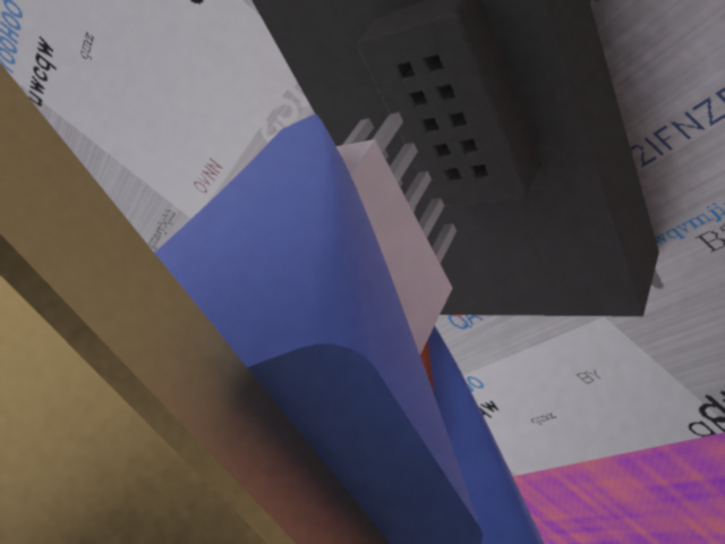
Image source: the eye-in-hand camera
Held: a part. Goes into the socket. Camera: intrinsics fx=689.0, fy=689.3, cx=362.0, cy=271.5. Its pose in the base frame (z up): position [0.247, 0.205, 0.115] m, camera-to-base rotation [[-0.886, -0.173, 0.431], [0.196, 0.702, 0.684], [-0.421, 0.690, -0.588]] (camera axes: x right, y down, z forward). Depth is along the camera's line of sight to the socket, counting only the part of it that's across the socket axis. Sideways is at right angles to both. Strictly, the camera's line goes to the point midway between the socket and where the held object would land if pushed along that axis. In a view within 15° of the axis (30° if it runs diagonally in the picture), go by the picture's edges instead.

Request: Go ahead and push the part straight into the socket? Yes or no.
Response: Yes. It's lined up and straight, so push it straight in.
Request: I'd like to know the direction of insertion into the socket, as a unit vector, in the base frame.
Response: [0.00, 0.00, -1.00]
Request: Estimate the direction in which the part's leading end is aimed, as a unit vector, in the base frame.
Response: [0.00, -0.01, -1.00]
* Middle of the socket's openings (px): (444, 123)
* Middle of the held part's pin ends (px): (410, 177)
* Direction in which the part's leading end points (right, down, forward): [0.42, -0.70, 0.58]
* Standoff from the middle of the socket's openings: 14 mm
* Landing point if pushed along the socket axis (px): (444, 123)
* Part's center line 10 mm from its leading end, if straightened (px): (383, 221)
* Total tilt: 0°
